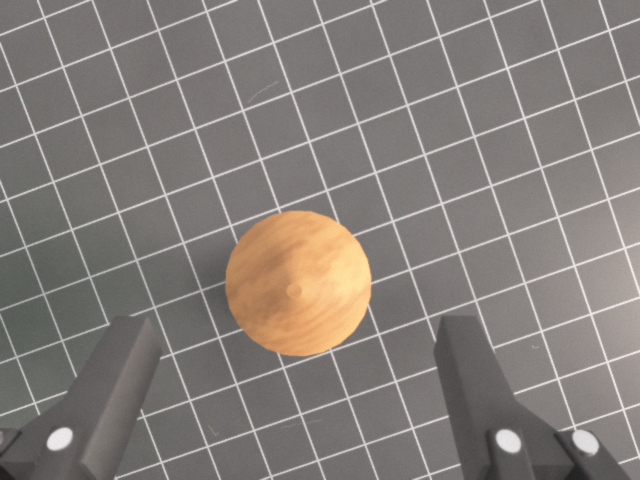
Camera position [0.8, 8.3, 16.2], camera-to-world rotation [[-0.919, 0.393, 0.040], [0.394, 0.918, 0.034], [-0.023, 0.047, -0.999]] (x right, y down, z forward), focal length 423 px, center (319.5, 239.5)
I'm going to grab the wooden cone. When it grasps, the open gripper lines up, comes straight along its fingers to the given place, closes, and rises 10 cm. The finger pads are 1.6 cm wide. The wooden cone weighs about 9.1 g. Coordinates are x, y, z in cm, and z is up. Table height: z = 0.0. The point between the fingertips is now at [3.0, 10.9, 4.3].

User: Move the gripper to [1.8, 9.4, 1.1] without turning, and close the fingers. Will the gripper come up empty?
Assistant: Yes

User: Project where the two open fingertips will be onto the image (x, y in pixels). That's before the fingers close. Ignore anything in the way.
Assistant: [204, 260] and [428, 258]

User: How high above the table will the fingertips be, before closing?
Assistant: 1.1 cm
